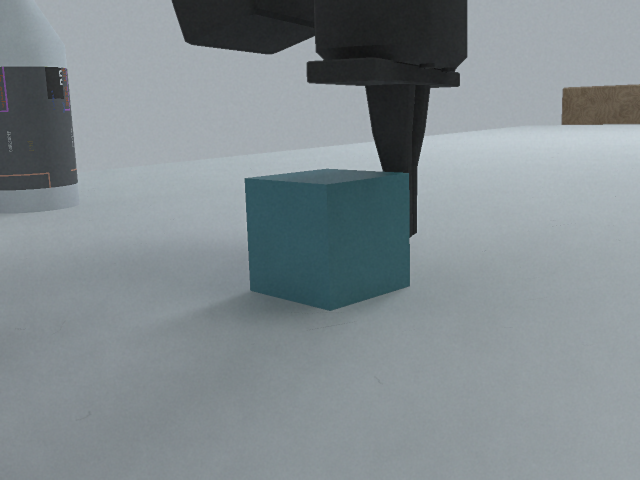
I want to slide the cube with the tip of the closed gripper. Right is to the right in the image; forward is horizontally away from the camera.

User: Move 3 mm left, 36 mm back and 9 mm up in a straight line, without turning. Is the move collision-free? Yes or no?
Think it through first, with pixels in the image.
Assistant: Path of the gripper's tip: (401, 234) to (405, 227)
Height above the table: 15 mm to 24 mm
After 3 mm, a finger hits the cube at (385, 172).
Answer: No
